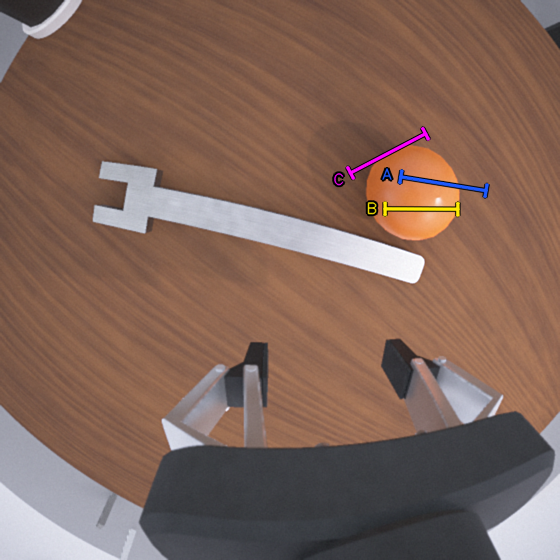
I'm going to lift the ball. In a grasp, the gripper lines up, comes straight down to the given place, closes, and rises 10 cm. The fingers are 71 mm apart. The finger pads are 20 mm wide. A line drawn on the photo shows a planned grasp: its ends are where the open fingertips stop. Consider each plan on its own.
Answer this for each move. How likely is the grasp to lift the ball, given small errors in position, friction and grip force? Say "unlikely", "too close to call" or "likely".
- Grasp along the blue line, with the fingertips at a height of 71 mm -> unlikely
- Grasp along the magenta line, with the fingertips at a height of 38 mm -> unlikely
